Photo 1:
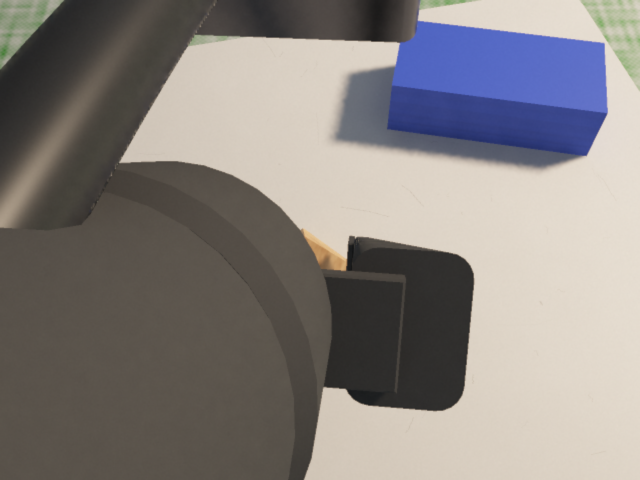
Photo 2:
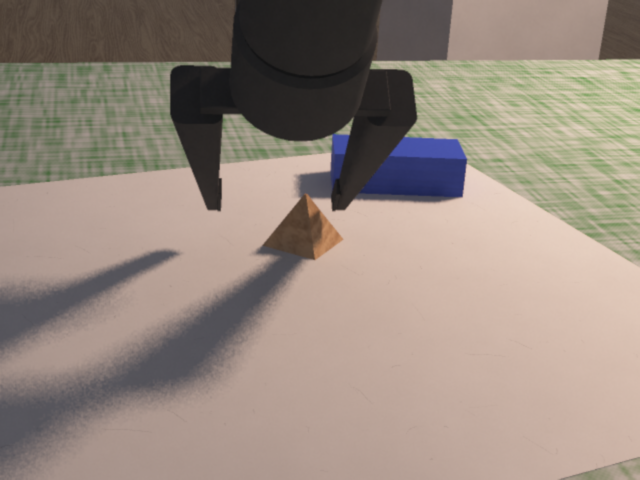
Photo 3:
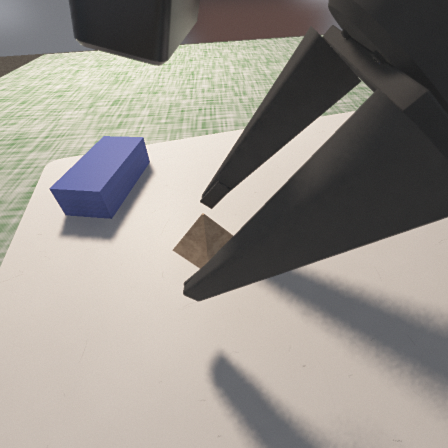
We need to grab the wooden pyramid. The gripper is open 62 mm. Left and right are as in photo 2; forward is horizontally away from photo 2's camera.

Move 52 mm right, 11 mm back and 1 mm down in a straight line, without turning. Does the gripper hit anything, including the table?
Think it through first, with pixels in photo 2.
Path of the gripper's tip: (276, 204) to (370, 218)
Height above the table: 23 mm to 22 mm
Nothing is in the way.
Answer: No.
